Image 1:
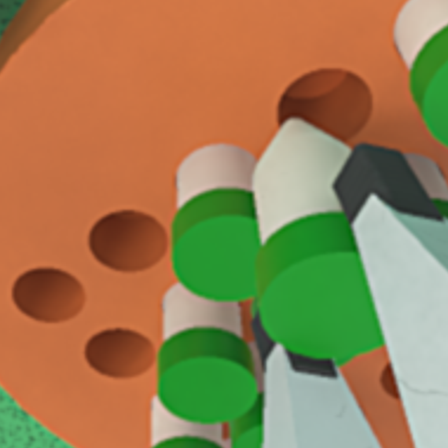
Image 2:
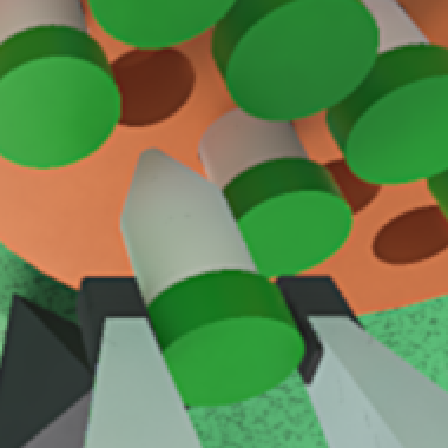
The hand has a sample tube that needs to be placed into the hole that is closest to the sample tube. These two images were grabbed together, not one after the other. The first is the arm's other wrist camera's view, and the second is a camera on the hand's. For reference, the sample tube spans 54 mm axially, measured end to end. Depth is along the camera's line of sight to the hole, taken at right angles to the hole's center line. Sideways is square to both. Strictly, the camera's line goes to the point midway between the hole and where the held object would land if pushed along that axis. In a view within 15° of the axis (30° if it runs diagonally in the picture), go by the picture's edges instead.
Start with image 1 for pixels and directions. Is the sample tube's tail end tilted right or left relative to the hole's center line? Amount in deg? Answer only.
left, 1°
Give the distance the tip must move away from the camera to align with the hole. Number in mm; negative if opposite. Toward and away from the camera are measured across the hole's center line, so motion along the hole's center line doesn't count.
5
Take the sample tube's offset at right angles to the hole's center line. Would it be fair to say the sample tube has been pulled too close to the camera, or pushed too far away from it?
pulled
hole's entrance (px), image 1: (324, 109)
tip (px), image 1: (294, 128)
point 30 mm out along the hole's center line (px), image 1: (350, 186)
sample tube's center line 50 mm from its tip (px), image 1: (332, 293)
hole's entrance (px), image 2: (145, 87)
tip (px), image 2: (150, 157)
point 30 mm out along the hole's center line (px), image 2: (177, 180)
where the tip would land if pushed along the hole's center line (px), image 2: (139, 121)
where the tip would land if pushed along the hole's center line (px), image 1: (286, 100)
